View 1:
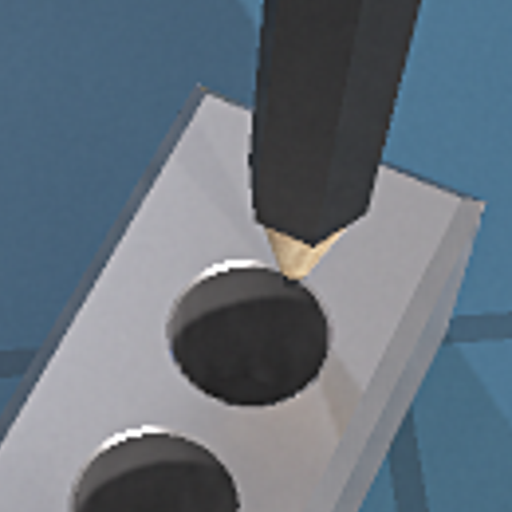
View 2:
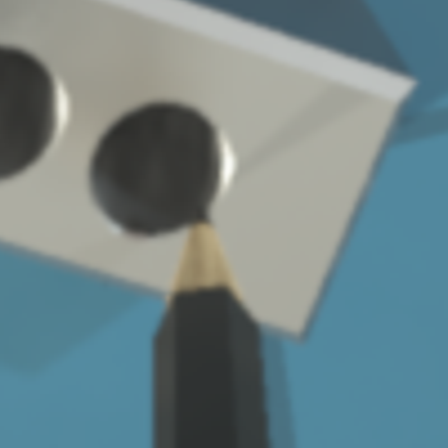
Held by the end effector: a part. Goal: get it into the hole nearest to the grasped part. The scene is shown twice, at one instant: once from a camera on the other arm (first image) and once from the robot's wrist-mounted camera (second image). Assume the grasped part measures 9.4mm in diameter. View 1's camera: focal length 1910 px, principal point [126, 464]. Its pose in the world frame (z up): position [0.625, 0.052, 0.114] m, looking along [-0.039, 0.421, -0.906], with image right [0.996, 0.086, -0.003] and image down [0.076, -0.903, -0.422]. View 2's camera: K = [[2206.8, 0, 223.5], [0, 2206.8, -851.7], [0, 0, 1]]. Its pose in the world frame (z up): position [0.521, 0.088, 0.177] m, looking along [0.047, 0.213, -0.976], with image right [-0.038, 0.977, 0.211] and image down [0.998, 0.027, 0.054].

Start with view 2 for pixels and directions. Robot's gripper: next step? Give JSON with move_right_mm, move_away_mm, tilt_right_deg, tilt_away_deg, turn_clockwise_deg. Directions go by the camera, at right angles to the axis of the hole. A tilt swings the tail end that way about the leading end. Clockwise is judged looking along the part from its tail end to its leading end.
{"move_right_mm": -2.4, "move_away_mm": -4.2, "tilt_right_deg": 10, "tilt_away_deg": 4, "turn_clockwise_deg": 0}
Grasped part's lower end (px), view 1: [291, 283]
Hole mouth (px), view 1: [250, 332]
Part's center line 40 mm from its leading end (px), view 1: [329, 61]
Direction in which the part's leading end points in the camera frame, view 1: [0.02, 0.25, 0.97]
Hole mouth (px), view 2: [159, 171]
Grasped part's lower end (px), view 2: [201, 210]
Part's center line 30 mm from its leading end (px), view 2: [209, 403]
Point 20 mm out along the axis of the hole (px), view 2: [201, 288]
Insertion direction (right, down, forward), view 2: [-0.21, -0.05, 0.98]
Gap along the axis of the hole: 1.9 mm
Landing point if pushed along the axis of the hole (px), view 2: [197, 199]
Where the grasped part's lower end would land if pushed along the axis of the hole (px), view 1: [289, 295]
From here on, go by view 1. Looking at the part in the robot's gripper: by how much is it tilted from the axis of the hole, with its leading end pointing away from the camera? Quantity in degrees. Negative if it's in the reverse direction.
10
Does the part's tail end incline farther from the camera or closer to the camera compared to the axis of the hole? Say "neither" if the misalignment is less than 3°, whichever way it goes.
Closer
